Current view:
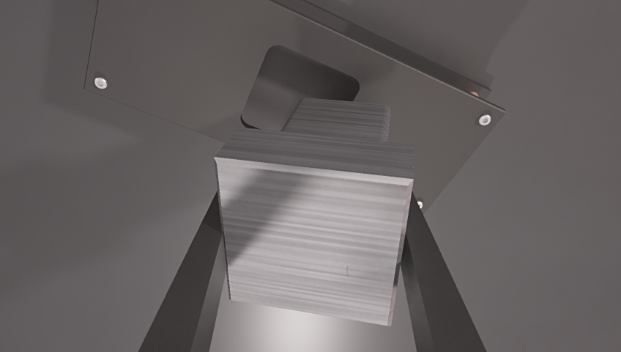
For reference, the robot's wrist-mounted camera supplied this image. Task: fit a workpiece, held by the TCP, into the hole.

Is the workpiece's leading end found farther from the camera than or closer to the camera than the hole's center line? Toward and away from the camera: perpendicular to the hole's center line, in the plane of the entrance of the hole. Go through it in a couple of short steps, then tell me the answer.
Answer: Tip at [342, 142], hole at [298, 103]
Gap along the axis ≈ 13.3 mm
Pushed straight in, it lands at [340, 122]
Its miss has a component of 19.0 px farther from the camera
Scale that way ≈ 2.51 px/mm
Offset = 19.0 / 2.51 = 7.6 mm
Final answer: farther
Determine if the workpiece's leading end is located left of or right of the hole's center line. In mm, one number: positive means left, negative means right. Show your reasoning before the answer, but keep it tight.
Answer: Tip at [342, 142], hole at [298, 103]
Gap along the axis ≈ 13.3 mm
Pushed straight in, it lands at [340, 122]
Its miss has a component of 42.1 px right
Scale that way ≈ 2.81 px/mm
Offset = 42.1 / 2.81 = 15.0 mm
Final answer: -15.0
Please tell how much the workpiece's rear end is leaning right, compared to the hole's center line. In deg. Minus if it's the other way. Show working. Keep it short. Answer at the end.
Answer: Tip at [342, 142]
50 mm back along its center line: [313, 231]
If it were straight, that would be at [350, 250]
The difference has a component of 36.9 px left
At about 4.13 px/mm, that's 36.9 / 4.13 = 8.9 mm
Its rear end leans asin(8.9 / 50) = 10° that way, so its tip points right
Final answer: -10
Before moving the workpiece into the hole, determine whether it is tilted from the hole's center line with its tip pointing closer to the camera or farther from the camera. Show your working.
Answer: Tip at [342, 142]
50 mm back along its center line: [313, 231]
If it were straight, that would be at [350, 250]
The difference has a component of 16.1 px closer to the camera
At about 2.98 px/mm, that's 16.1 / 2.98 = 5.4 mm
Its rear end leans asin(5.4 / 50) = 6° that way, so its tip points farther from the camera
Final answer: farther
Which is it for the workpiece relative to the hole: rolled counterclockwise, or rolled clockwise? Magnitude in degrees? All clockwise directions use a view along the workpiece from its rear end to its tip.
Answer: counterclockwise, 24°
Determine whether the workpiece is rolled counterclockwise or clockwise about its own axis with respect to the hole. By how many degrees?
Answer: counterclockwise, 24°
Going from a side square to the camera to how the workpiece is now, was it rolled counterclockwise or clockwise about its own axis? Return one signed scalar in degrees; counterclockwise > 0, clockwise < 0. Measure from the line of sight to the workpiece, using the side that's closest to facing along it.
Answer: 13
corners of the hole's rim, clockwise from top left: [271, 40], [364, 82], [321, 157], [237, 124]
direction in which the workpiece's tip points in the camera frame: [0.20, -0.49, 0.85]
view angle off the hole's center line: 27°
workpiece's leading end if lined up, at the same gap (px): [297, 122]
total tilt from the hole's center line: 12°
